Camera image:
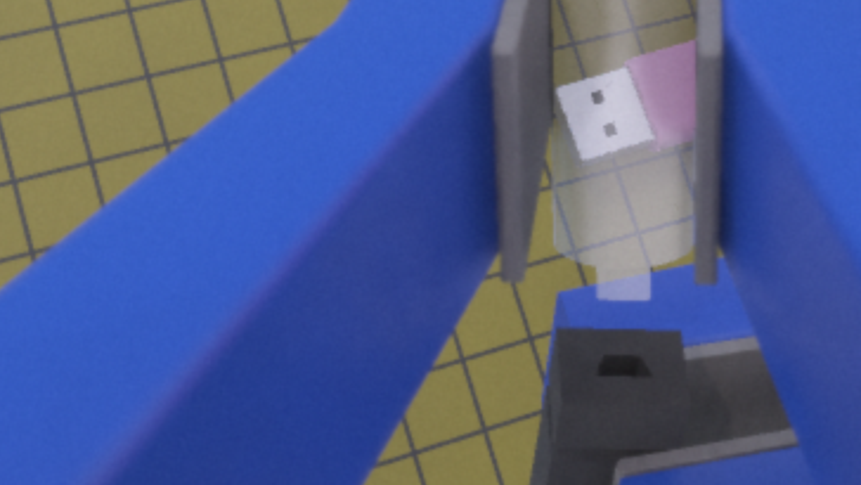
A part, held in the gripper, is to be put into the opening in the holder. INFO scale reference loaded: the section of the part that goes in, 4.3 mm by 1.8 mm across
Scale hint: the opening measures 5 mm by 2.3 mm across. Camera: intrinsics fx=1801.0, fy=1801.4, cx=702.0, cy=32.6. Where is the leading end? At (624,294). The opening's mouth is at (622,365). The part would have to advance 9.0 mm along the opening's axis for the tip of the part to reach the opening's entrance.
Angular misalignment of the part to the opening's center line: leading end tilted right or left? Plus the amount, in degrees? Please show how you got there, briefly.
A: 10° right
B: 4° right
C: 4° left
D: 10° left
Leading end at (624,294)
20 mm back along its center line: (623,69)
If it were straight, that would be at (661,112)
The difference has a component of 47.5 px left
At about 13.36 px/mm, that's 47.5 / 13.36 = 3.6 mm
Its rear end leans asin(3.6 / 20) = 10° that way, so its leading end points right
So: A
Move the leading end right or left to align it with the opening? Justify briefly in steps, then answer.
Leading end at (624,294), opening at (622,365)
Gap along the axis ≈ 9.0 mm
Pushed straight in, it lands at (609,366)
Its miss has a component of 13.2 px left
Scale that way ≈ 11.93 px/mm
Offset = 13.2 / 11.93 = 1.1 mm
So: right
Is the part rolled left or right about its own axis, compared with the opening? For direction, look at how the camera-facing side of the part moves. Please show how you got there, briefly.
Across its leading end, its midline runs from (598,294) to (650,294)
Matched to the opening, that would run from (598,296) to (649,292)
So it's rolled about 8° left
So: left
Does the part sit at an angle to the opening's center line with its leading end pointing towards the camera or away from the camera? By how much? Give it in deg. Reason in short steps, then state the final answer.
Leading end at (624,294)
20 mm back along its center line: (623,69)
If it were straight, that would be at (661,112)
The difference has a component of 44.3 px away from the camera
At about 8.78 px/mm, that's 44.3 / 8.78 = 5.0 mm
Its rear end leans asin(5.0 / 20) = 14° that way, so its leading end points towards the camera
So: towards, 14°
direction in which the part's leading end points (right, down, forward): [-0.01, 0.92, 0.40]
